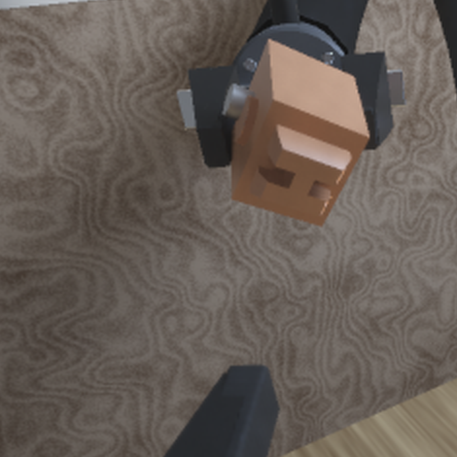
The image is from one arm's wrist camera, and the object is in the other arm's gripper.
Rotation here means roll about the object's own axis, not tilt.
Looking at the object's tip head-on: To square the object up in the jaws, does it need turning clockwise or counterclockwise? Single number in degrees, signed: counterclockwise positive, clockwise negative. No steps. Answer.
31

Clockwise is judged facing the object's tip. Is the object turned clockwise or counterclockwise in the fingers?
clockwise

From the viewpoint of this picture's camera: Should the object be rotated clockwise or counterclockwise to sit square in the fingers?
counterclockwise
